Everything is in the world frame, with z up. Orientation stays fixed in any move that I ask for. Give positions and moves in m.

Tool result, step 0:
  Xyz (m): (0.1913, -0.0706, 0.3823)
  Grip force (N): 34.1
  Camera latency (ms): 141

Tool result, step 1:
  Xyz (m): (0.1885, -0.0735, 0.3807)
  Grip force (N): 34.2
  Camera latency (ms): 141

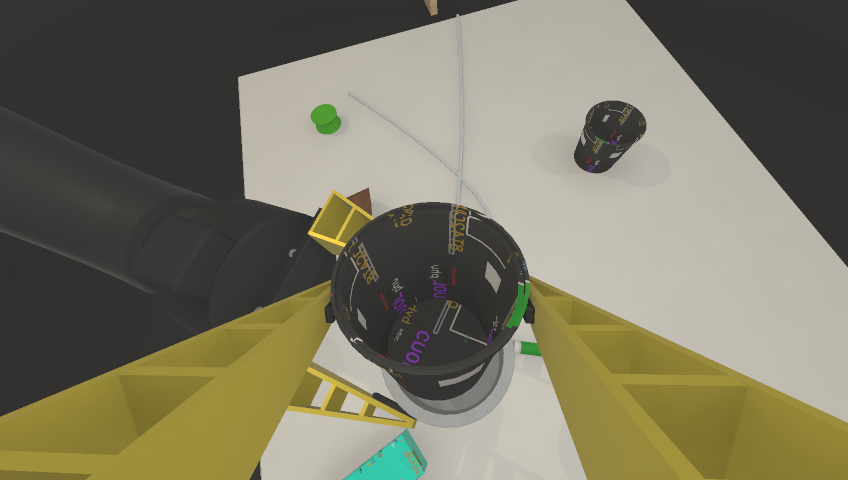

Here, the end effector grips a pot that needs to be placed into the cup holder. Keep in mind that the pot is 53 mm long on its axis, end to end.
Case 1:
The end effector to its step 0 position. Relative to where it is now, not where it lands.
(0.0028, 0.0029, 0.0016)

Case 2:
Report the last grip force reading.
34.2 N

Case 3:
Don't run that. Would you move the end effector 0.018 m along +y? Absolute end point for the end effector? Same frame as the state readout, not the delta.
(0.1885, -0.0555, 0.3807)
